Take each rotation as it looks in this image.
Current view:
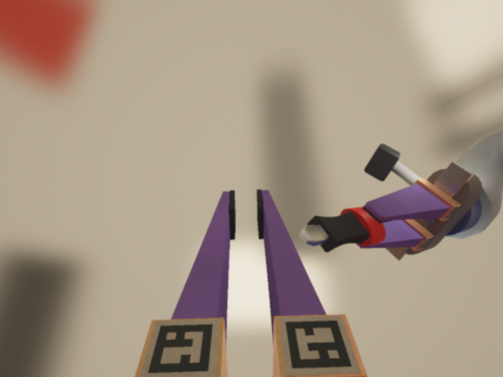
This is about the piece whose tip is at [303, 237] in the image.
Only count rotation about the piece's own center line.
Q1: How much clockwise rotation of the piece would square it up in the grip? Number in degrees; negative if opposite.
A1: -10
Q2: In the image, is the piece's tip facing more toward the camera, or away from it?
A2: toward
